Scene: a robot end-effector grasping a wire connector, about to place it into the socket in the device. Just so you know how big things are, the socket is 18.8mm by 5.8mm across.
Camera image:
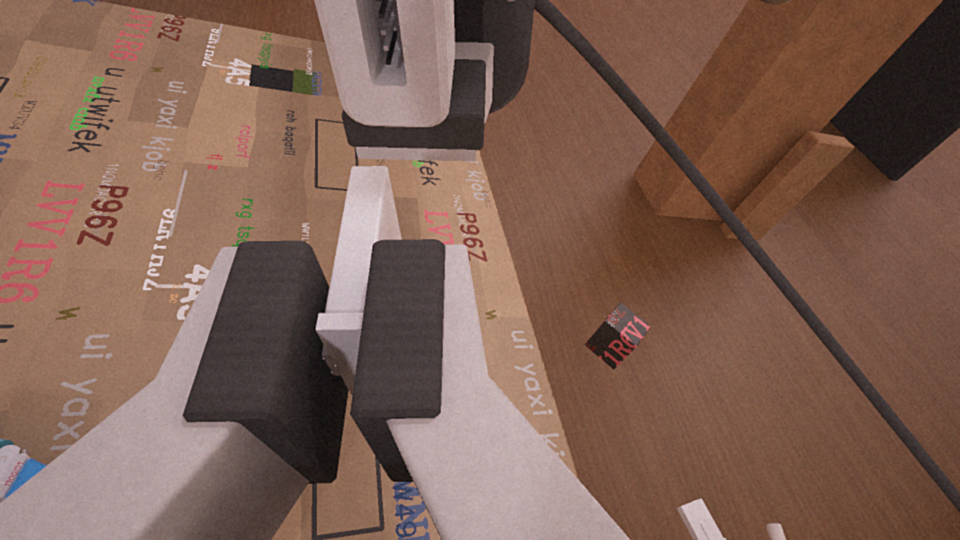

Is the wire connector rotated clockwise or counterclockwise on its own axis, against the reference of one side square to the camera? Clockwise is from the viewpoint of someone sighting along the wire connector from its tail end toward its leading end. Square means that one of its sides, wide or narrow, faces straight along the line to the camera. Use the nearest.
counterclockwise

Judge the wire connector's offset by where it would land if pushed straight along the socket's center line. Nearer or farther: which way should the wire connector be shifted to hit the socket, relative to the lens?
Nearer

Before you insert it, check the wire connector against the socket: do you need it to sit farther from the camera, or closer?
Closer
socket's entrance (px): [380, 29]
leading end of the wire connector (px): [379, 208]
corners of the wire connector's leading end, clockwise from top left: [351, 164], [387, 164], [403, 245], [373, 245]
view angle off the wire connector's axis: 49°
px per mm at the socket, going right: 7.1
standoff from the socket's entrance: 19.6 mm
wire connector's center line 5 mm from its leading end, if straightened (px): [374, 234]
